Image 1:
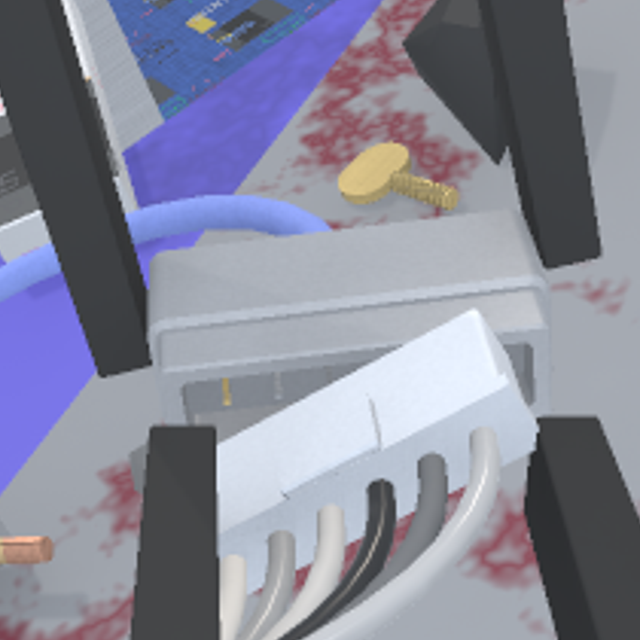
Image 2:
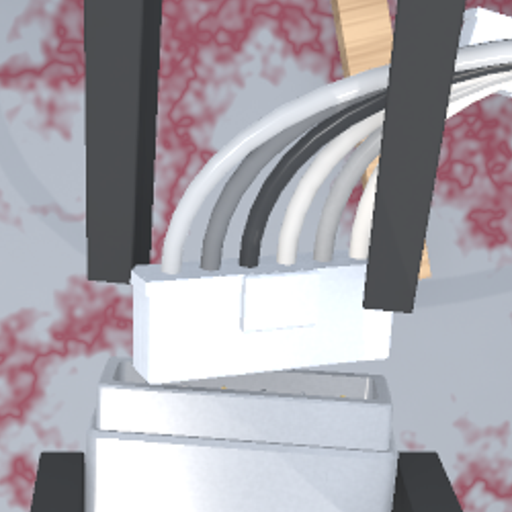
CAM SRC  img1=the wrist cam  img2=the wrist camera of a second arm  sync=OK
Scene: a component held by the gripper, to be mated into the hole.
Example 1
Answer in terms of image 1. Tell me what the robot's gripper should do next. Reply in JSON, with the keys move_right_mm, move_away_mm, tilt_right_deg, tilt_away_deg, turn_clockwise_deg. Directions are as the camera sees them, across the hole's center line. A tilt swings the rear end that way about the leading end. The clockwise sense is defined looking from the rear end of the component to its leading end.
{"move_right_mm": 2.5, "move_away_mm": 0.0, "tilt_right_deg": -1, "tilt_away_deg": 0, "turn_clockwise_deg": 25}

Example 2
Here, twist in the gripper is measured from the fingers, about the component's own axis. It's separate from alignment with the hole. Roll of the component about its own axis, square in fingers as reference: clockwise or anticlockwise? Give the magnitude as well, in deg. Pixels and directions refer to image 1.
31° anticlockwise
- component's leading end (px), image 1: (338, 413)
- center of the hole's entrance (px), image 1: (359, 395)
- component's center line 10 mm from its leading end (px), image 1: (349, 470)
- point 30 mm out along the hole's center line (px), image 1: (389, 577)
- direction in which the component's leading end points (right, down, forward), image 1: [-0.05, -0.53, 0.85]
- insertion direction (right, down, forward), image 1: [-0.03, -0.53, 0.85]
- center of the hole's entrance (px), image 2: (244, 379)
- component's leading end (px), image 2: (262, 362)
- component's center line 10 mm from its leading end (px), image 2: (265, 299)
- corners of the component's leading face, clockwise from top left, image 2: (131, 366), (363, 341), (390, 358), (149, 385)
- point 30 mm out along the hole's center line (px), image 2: (257, 183)
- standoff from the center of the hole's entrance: 2.9 mm
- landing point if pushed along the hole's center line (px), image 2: (261, 380)
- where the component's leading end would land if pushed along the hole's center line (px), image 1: (336, 398)
